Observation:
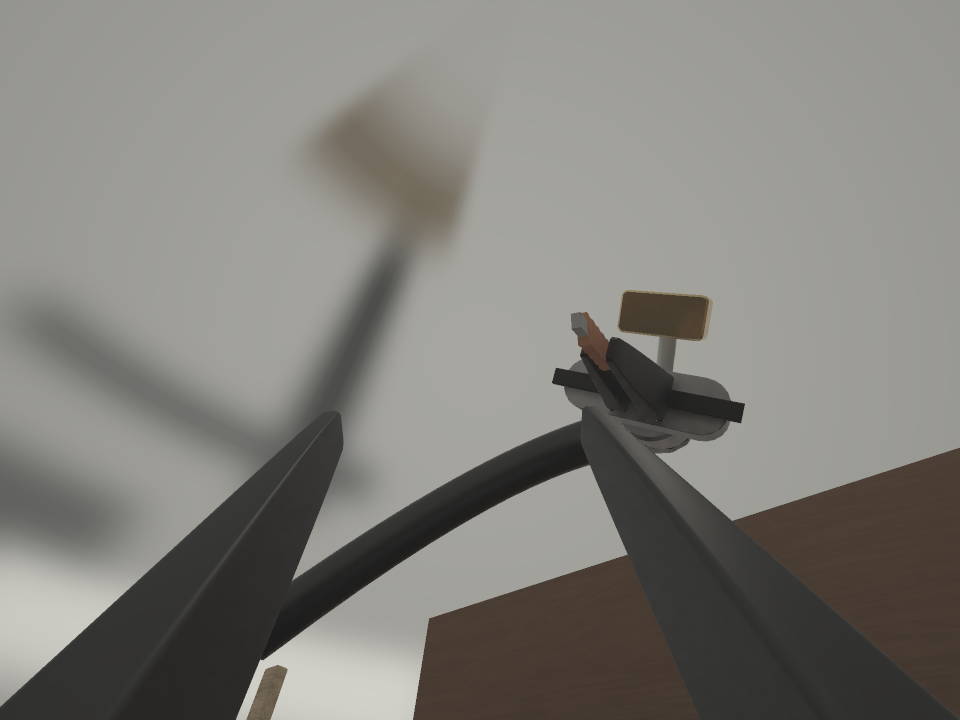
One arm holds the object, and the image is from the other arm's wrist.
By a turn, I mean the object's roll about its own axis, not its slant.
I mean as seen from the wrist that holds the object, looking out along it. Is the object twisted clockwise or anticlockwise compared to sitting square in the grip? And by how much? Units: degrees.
19° clockwise
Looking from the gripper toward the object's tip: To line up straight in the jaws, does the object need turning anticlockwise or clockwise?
anticlockwise
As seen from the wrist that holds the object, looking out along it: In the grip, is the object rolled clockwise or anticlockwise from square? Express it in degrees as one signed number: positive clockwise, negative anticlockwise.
19
